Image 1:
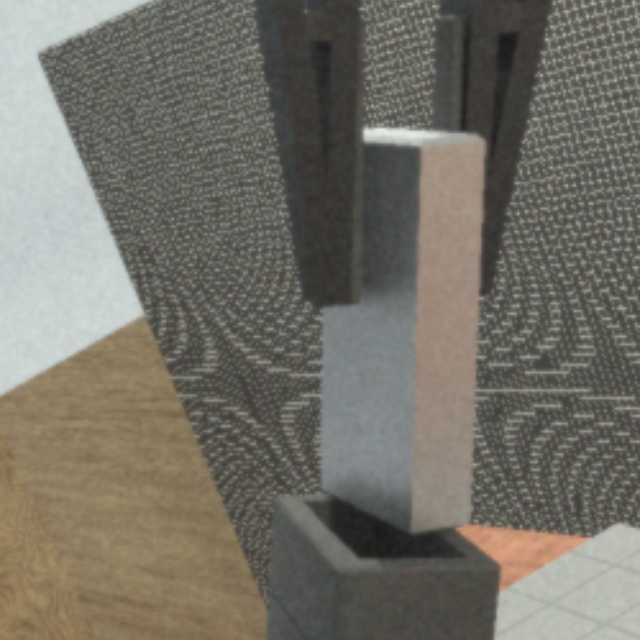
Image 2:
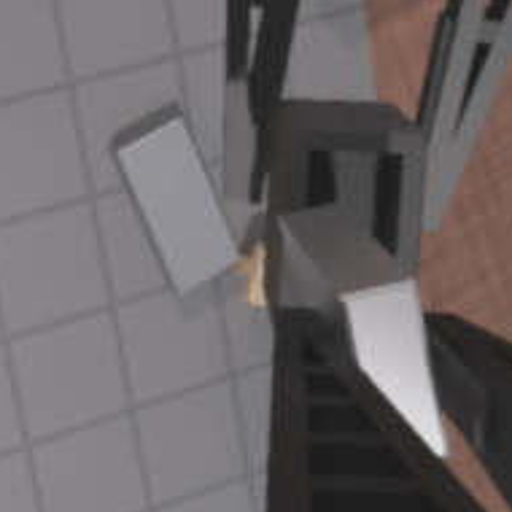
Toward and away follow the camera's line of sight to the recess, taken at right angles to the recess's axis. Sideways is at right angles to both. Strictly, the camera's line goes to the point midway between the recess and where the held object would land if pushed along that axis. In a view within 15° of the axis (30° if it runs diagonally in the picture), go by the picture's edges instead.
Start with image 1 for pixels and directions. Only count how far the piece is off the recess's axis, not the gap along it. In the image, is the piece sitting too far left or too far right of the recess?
Right
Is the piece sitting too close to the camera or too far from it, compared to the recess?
Too far
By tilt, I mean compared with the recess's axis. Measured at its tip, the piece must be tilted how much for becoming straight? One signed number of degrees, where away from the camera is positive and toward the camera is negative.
-3°
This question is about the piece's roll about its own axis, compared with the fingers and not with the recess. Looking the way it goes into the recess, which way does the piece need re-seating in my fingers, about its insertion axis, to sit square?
Clockwise
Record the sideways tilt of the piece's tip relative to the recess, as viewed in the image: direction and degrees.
Right, 3°
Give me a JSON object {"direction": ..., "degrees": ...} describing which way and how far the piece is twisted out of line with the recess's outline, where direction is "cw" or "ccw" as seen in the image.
{"direction": "ccw", "degrees": 15}
